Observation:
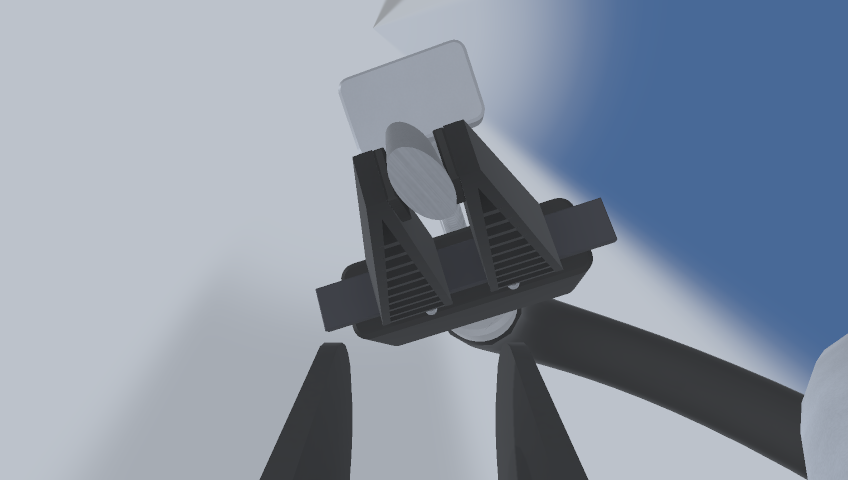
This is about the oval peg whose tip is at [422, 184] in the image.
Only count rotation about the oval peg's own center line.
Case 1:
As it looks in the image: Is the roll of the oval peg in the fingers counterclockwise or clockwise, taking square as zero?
Counterclockwise

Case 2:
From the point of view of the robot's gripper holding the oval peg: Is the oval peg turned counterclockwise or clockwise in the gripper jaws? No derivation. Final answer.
Clockwise

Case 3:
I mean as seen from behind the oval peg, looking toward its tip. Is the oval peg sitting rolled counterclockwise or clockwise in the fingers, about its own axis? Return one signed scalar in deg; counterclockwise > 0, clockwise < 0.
-22
